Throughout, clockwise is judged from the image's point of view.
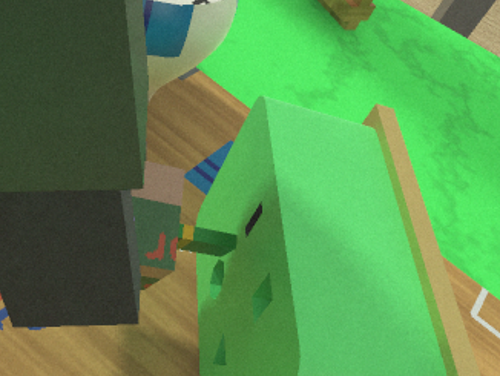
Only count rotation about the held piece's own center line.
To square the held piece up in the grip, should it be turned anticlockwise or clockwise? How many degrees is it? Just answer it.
Anticlockwise, 28°
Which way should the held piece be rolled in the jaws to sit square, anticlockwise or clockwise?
Anticlockwise
